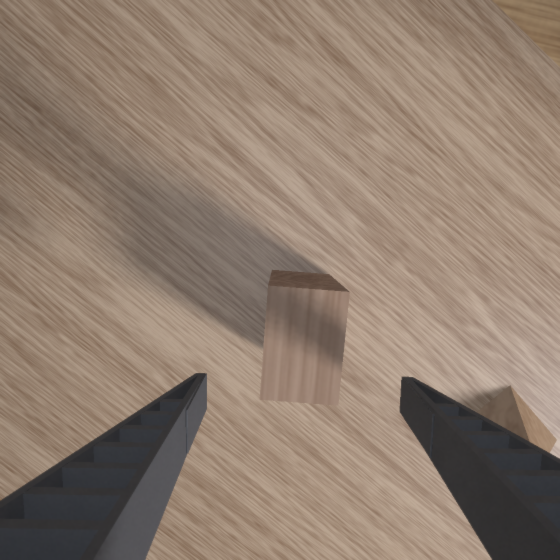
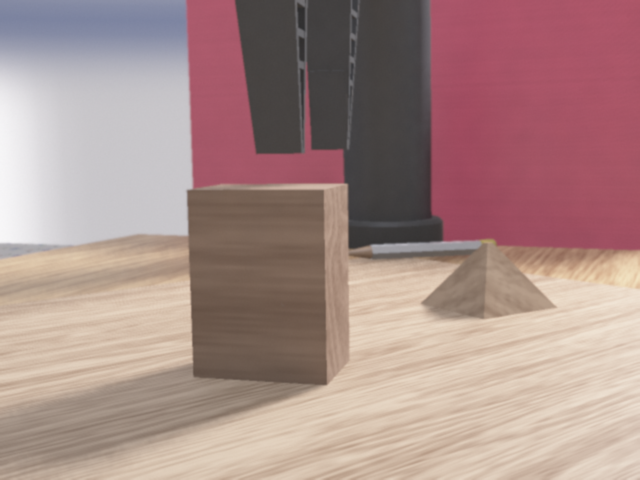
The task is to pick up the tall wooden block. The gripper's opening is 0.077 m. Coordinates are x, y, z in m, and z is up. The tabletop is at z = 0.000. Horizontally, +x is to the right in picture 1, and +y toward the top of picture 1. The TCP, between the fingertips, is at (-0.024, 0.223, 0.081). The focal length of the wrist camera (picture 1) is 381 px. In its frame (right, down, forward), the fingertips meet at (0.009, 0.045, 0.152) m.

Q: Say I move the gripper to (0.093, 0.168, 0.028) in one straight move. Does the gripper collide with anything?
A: Yes.

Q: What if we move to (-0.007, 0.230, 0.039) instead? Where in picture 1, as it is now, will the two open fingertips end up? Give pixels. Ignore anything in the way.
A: (257, 343) and (410, 346)

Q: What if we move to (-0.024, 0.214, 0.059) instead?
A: (216, 391) and (384, 394)

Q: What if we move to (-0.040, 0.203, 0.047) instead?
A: (190, 402) and (346, 405)

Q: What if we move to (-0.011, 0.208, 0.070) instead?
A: (243, 414) and (422, 417)
